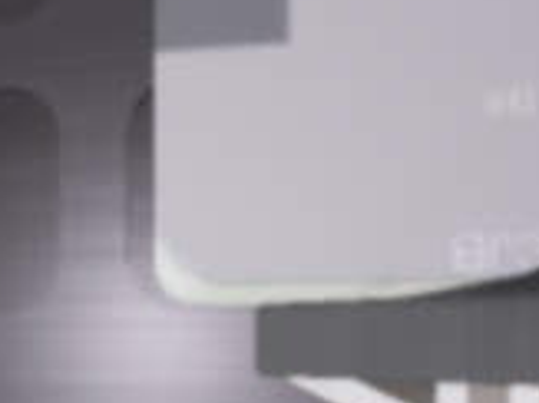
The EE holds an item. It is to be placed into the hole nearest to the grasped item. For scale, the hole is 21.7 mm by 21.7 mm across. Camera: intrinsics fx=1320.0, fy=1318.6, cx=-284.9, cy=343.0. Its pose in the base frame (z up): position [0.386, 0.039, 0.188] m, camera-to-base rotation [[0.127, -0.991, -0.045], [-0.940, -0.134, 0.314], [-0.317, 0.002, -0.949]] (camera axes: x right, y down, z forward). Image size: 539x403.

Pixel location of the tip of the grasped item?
[267, 201]
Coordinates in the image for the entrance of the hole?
[253, 191]
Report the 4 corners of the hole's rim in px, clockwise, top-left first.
[127, 79], [387, 63], [387, 311], [127, 313]
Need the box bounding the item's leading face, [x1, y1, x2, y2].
[154, 87, 385, 308]
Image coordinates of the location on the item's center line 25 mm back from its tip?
[296, 164]
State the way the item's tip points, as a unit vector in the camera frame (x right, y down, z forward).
[0.31, 0.00, 0.95]
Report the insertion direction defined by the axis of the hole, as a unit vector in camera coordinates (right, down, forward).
[0.32, 0.00, 0.95]
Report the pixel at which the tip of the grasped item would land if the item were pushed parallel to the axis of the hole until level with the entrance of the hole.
[264, 204]
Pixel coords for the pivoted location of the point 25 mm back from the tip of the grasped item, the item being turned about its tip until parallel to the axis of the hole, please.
[295, 165]
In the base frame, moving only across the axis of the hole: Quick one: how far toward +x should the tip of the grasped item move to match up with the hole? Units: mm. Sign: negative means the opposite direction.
1
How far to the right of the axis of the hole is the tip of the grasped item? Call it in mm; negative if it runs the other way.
1
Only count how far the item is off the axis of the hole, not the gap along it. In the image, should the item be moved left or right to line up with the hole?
Left
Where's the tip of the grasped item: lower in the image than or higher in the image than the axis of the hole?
Lower
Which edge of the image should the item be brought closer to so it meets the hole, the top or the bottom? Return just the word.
top
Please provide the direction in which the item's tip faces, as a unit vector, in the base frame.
[0.00, 0.00, -1.00]
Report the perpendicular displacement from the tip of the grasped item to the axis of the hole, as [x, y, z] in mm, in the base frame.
[1.0, 1.0, 0.0]
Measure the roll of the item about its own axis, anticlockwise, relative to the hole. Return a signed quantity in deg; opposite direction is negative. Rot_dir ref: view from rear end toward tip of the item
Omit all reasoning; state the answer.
0
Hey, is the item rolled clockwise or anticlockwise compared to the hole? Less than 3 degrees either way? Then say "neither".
neither
